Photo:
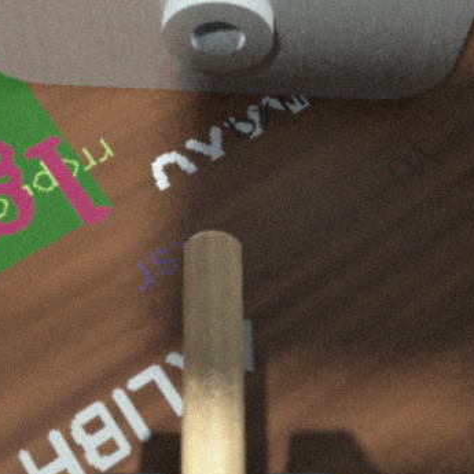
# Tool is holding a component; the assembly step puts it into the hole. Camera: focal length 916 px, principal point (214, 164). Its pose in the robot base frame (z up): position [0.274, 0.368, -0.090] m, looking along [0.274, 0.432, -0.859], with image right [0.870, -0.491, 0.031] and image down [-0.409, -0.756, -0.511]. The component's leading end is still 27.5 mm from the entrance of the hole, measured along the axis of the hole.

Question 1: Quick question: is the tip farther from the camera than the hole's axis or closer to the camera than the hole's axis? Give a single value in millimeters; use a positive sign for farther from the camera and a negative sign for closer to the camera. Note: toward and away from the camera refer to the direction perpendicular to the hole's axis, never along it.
2.7
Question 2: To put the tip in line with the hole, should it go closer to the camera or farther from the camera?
Closer
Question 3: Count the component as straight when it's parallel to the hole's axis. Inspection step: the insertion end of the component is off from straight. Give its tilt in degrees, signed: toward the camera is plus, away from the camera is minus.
3.1°
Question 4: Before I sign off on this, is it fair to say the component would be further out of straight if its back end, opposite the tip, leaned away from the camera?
Yes
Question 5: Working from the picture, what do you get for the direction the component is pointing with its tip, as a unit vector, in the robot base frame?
[0.49, 0.87, 0.05]
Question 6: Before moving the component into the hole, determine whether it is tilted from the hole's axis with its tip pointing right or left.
Left
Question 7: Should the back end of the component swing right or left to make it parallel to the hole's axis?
Left
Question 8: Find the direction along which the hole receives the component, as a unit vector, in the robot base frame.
[0.52, 0.85, 0.00]
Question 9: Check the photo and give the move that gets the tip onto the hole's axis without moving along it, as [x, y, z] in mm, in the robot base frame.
[-0.4, 0.2, 2.7]
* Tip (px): (212, 238)
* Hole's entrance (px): (217, 38)
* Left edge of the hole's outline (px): (190, 37)
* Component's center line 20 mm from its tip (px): (213, 411)
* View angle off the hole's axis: 51.4 degrees
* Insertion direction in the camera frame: [0.03, -0.86, 0.51]
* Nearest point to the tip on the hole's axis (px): (209, 228)
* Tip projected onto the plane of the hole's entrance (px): (219, 51)
